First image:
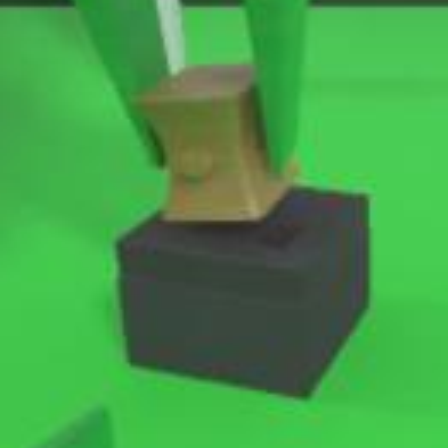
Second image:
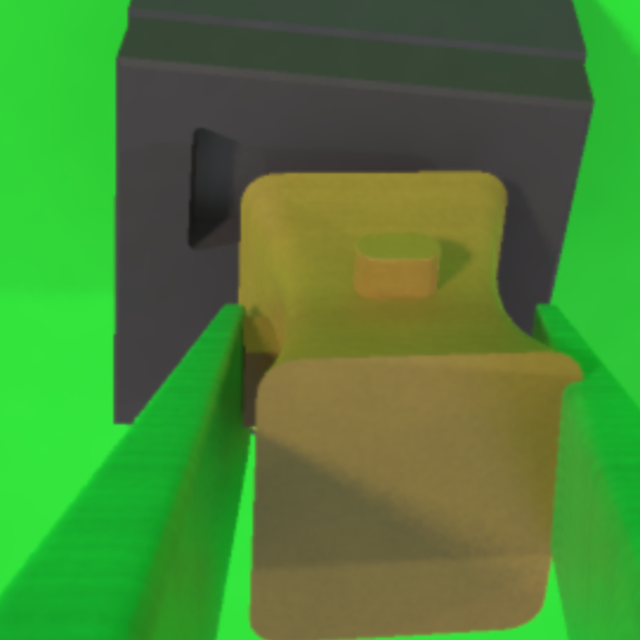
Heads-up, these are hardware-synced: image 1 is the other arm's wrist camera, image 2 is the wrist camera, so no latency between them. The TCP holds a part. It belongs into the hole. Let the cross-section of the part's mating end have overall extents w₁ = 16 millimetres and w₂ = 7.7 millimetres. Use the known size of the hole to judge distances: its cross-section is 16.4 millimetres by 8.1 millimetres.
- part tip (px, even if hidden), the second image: [361, 275]

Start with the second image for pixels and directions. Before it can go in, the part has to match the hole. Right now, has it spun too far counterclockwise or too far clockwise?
counterclockwise

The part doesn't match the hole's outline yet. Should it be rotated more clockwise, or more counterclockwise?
It should be rotated more clockwise.

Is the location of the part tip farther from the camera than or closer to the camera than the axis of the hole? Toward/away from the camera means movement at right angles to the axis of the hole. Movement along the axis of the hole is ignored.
farther

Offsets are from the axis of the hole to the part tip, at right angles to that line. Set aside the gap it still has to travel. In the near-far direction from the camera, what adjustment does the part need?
Move it nearer the camera.
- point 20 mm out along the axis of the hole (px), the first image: [278, 161]
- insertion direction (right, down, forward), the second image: [0.00, -0.51, 0.86]
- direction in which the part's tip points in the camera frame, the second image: [-0.14, -0.46, 0.88]

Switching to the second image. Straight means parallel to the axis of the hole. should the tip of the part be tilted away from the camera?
no

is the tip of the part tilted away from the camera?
yes
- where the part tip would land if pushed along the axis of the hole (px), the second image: [361, 271]
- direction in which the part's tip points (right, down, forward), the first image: [0.12, 0.87, 0.47]
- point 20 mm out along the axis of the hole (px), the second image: [206, 309]
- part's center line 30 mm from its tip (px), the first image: [214, 103]
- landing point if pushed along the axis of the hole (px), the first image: [238, 215]

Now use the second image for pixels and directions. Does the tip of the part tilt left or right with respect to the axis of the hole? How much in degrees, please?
left, 7 deg

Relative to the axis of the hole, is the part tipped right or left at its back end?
right
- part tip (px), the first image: [238, 212]
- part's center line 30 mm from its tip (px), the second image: [400, 458]
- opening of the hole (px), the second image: [226, 193]
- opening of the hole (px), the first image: [281, 236]
